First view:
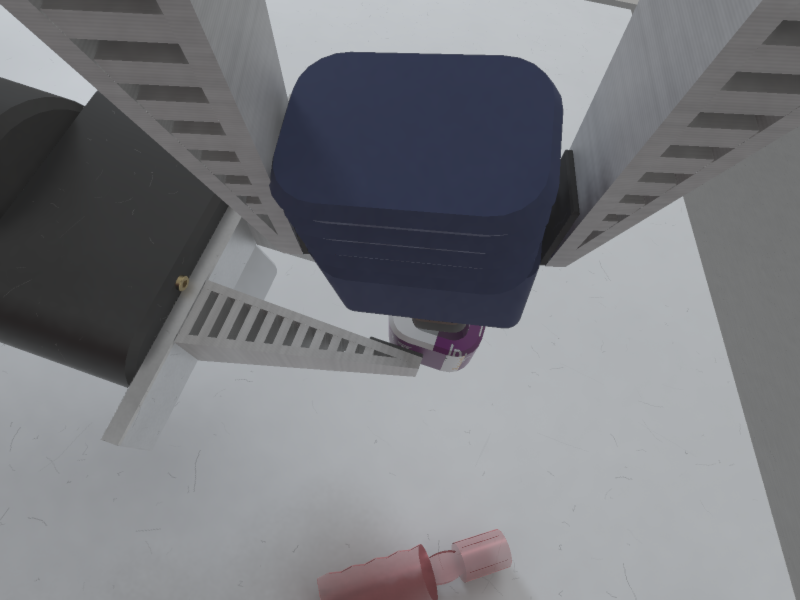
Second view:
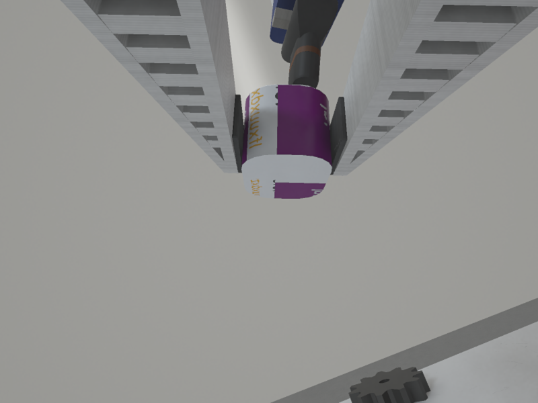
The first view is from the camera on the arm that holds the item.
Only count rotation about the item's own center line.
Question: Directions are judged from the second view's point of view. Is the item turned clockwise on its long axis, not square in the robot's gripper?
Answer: No
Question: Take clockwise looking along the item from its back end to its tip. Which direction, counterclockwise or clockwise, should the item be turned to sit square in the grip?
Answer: Counterclockwise
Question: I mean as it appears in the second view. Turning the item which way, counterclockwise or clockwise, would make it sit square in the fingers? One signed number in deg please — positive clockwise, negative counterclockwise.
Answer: +6.5
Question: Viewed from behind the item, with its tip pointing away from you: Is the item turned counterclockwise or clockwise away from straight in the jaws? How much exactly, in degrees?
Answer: Clockwise, 6.5 degrees
